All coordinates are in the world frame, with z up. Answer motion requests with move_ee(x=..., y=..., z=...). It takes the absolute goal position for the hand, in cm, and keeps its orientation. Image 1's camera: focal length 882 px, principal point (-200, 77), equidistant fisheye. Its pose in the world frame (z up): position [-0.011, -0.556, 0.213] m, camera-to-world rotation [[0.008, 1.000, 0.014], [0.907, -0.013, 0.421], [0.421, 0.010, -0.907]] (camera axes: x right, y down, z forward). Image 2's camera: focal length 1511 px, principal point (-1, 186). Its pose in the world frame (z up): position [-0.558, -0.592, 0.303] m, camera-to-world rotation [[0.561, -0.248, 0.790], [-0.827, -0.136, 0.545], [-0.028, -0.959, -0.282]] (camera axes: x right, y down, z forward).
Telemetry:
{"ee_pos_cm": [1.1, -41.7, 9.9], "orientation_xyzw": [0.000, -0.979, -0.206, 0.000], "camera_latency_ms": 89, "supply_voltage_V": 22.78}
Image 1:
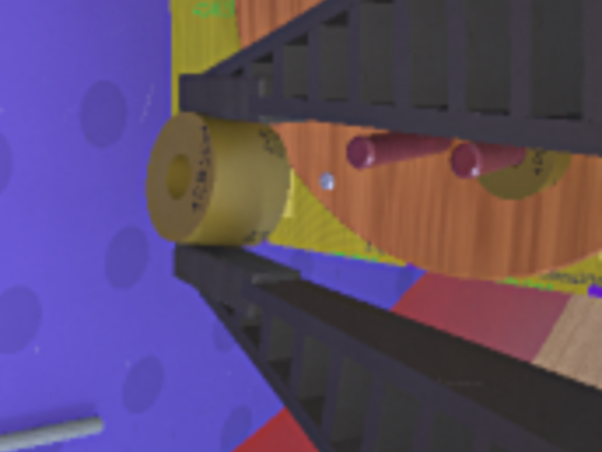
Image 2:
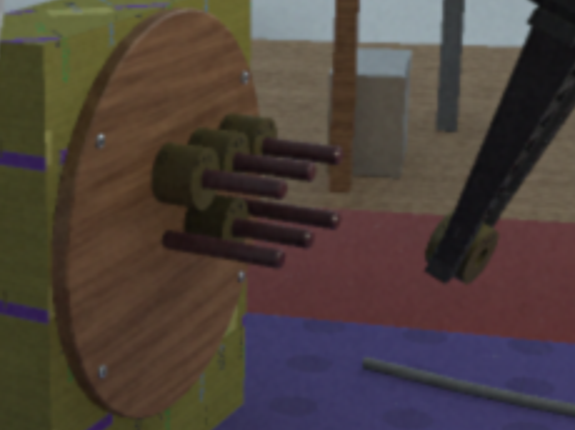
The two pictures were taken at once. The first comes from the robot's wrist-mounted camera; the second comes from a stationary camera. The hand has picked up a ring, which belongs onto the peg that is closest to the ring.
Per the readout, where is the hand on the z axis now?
9.9
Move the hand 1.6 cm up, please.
move_ee(x=1.1, y=-41.7, z=11.5)
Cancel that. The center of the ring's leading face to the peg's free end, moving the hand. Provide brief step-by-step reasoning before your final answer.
Now at [1.1, -41.7, 9.9]
Move by [-0.3, 4.2, 0.1]
x: 1.1 - 0.3 = 0.8
y: -41.7 + 4.2 = -37.5
z: 9.9 + 0.1 = 10.0
So: move_ee(x=0.8, y=-37.5, z=10.0)
